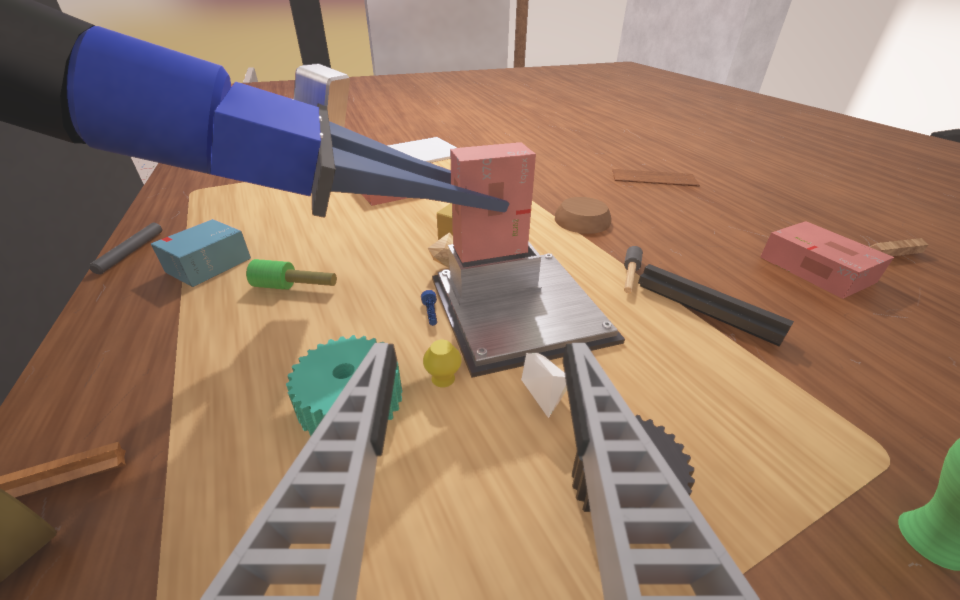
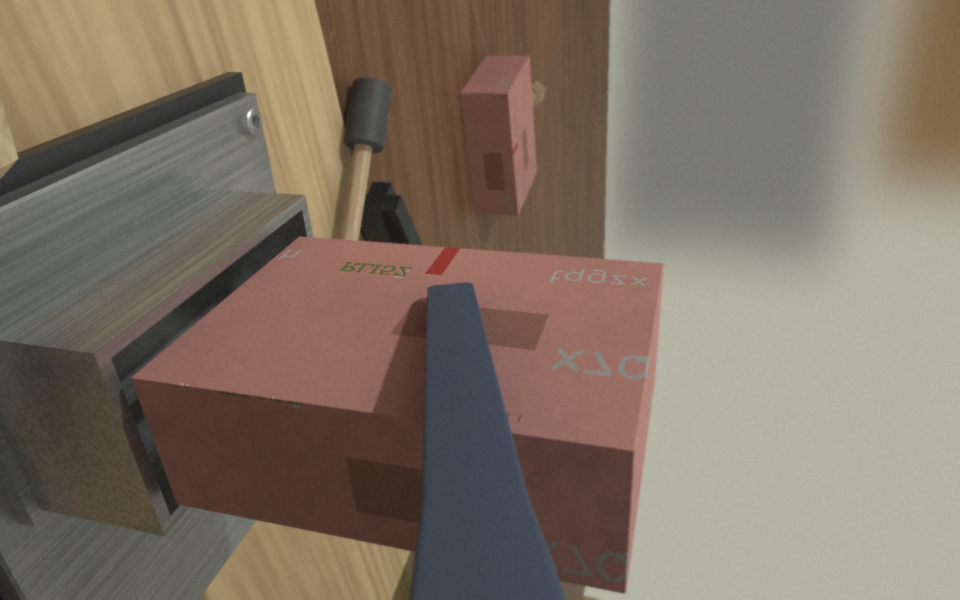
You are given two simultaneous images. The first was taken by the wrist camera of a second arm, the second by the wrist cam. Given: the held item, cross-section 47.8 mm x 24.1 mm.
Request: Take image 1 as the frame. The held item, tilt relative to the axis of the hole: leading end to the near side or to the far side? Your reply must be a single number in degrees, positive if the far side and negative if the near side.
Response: 0

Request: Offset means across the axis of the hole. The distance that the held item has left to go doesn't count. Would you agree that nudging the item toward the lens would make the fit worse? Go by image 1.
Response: Yes

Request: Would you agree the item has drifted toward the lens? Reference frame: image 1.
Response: Yes

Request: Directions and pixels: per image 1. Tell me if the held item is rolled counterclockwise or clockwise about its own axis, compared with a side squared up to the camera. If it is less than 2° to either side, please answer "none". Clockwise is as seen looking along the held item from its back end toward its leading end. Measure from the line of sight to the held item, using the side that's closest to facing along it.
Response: Counterclockwise

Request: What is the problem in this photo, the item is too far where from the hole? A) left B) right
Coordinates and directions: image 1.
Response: A

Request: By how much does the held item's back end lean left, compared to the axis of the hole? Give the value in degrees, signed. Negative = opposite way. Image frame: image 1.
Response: 0
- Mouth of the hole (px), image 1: (493, 250)
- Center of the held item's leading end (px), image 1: (490, 249)
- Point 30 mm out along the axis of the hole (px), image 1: (495, 212)
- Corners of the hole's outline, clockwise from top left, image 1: (452, 246), (521, 236), (537, 255), (463, 267)
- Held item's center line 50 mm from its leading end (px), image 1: (491, 181)
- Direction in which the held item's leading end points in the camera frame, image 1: [-0.01, 0.80, 0.60]
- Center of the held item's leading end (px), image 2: (244, 355)
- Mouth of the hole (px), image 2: (243, 344)
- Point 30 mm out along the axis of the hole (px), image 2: (398, 364)
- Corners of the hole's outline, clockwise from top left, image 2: (111, 358), (302, 209), (326, 336), (170, 515)
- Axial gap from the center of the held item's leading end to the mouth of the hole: 2 mm
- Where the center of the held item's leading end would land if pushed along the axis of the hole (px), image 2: (234, 354)
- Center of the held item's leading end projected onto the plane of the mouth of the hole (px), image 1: (489, 251)

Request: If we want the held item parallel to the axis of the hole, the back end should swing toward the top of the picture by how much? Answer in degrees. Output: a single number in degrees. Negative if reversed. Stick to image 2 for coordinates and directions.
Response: 0
